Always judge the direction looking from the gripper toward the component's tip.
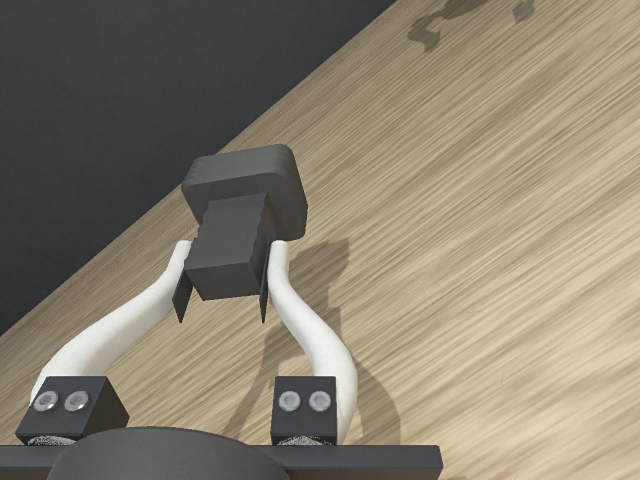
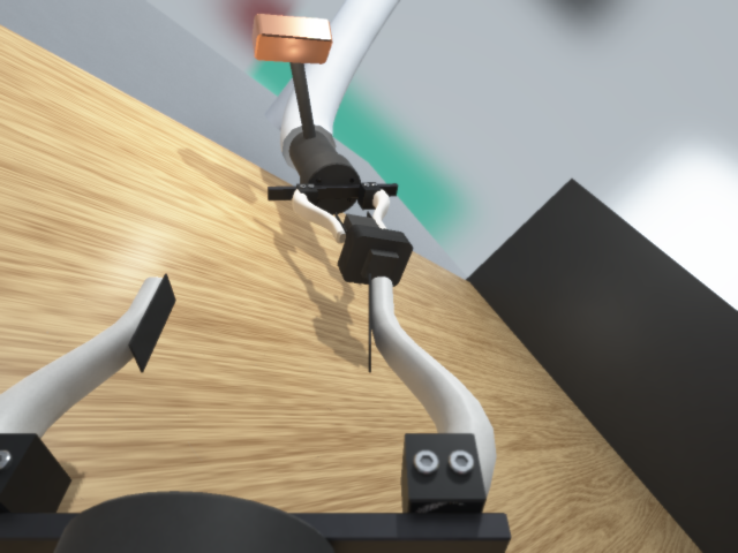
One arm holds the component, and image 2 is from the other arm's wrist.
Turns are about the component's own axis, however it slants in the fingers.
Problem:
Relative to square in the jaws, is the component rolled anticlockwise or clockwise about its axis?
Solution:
Anticlockwise
